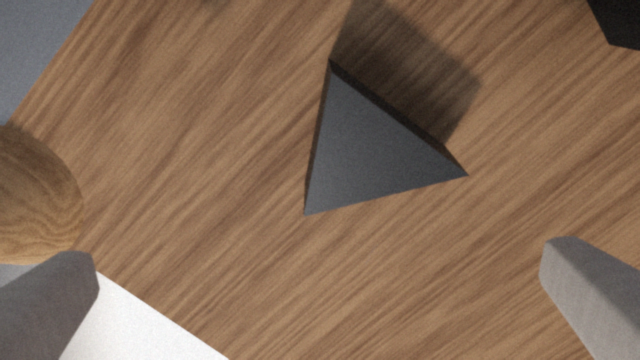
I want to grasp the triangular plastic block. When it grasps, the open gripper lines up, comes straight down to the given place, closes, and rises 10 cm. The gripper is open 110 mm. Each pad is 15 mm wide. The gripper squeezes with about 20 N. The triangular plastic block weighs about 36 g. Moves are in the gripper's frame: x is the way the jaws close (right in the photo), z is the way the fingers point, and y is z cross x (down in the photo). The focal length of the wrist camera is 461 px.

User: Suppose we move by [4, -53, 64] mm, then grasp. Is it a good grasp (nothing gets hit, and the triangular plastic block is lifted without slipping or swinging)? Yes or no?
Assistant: No

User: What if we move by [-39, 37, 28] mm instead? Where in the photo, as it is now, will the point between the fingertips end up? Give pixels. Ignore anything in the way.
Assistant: [204, 313]

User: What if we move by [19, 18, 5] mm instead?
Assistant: [391, 307]

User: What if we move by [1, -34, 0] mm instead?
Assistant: [320, 135]
